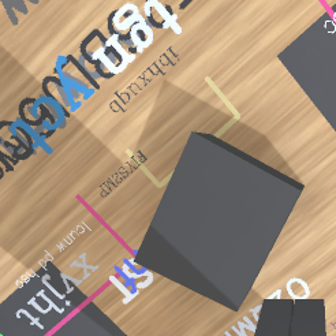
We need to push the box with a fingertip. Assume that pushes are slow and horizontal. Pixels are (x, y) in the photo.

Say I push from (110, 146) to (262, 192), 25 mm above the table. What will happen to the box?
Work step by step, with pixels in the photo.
In the photo, it goes mostly right.
The center of mass is at (223, 221). Projected to the push's height, it's at (219, 224).
The push's line passes above the center of mass.
Pushing right, above the center of mass, turns it clockwise.
Answer: It slides, and turns clockwise by about 50° (seen from above).
